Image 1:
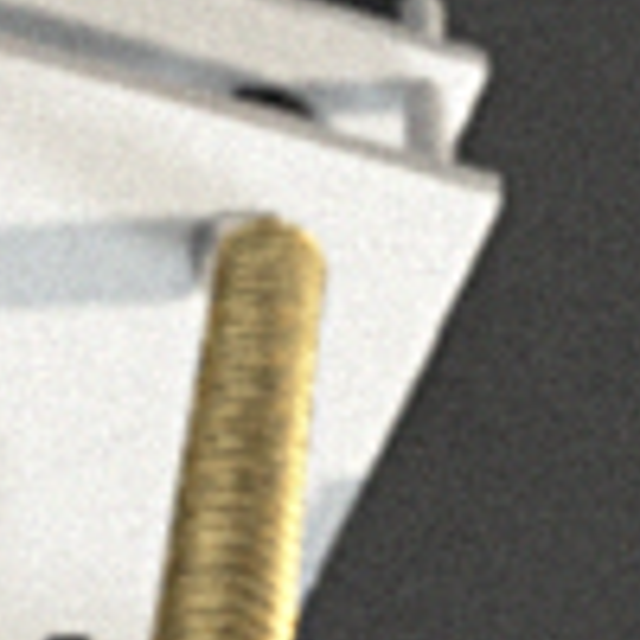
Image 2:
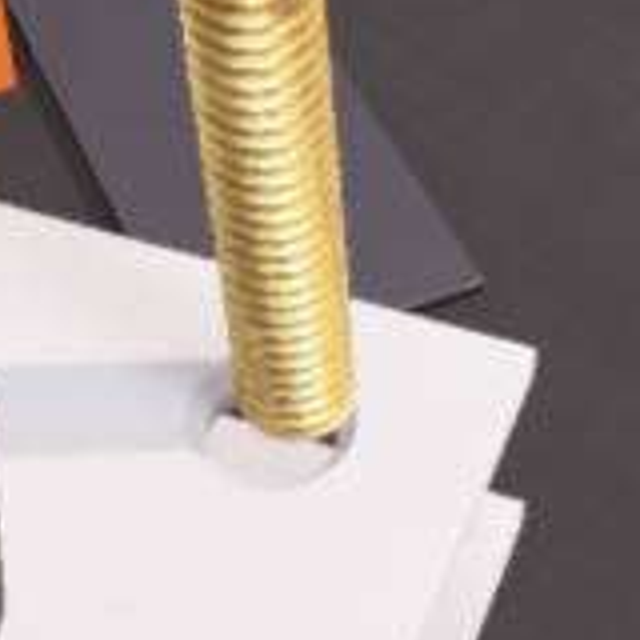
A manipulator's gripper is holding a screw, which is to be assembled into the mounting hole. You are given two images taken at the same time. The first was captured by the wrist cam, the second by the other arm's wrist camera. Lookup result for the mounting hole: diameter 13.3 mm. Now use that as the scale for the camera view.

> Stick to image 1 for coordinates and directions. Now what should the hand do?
Tilt the screw's back end 2° right, pivoting on its tip. Move the screw 2.3 mm left and 2.8 mm farther from the camera. Then guide it straight in.
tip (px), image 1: (271, 258)
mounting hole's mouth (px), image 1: (248, 275)
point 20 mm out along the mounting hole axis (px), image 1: (236, 401)
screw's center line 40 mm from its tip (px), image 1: (232, 544)
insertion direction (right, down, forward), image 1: [0.02, -0.60, 0.80]
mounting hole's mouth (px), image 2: (270, 419)
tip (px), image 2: (297, 397)
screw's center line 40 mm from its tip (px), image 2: (263, 103)
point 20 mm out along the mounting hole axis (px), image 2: (261, 280)
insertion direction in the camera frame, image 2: [0.00, 0.70, 0.71]
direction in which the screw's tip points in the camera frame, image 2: [0.04, 0.68, 0.73]
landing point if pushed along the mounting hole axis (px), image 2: (297, 399)
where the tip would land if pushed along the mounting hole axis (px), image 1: (271, 256)
